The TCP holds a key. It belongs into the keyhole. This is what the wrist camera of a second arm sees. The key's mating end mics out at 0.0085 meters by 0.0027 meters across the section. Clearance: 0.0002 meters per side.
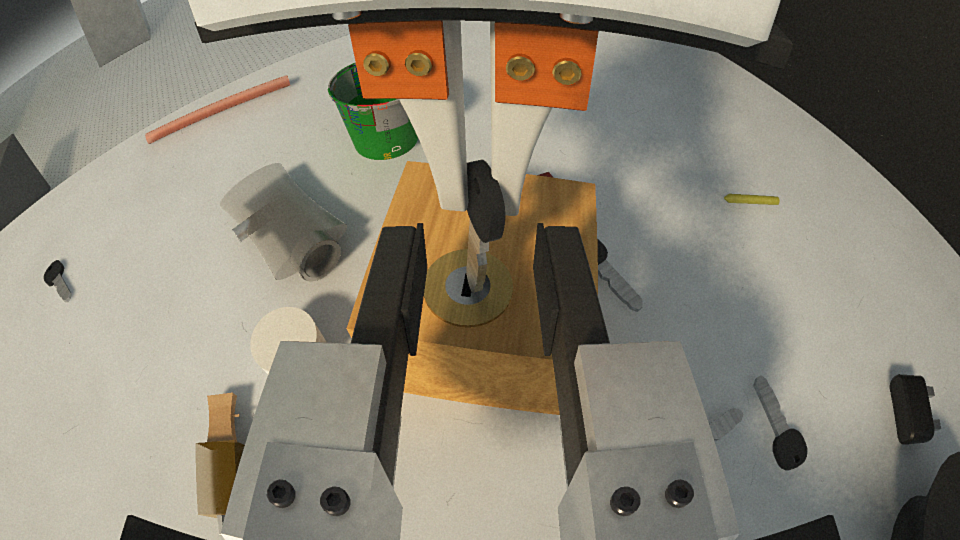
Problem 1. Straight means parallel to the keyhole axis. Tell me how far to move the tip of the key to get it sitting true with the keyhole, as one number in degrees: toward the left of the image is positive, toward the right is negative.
-2.2°
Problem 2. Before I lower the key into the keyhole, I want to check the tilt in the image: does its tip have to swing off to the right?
Yes
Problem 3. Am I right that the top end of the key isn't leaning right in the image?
No
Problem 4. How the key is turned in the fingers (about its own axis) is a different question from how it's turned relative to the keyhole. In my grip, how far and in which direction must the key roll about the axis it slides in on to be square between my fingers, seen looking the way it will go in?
29.1° clockwise
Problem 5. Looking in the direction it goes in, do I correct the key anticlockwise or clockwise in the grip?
clockwise
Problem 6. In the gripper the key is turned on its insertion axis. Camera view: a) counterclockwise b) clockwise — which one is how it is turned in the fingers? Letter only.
a
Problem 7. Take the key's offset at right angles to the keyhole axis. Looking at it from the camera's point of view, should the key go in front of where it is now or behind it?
behind
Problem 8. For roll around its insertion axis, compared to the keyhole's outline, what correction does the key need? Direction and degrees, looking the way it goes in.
Clockwise 29.1°
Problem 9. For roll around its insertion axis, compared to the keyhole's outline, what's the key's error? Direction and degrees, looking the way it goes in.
Counterclockwise 29.1°
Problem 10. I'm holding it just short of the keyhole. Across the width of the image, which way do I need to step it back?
To the left.
